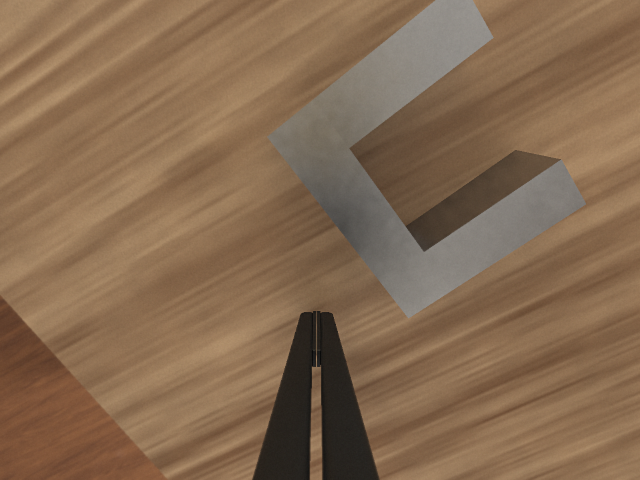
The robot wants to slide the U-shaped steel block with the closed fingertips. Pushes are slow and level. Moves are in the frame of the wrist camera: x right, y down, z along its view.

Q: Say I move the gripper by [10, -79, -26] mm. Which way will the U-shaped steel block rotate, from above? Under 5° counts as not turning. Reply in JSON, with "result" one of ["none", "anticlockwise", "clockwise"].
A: {"result": "clockwise"}

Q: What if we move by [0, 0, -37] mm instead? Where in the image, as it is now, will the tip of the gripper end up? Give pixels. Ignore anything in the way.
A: [315, 342]
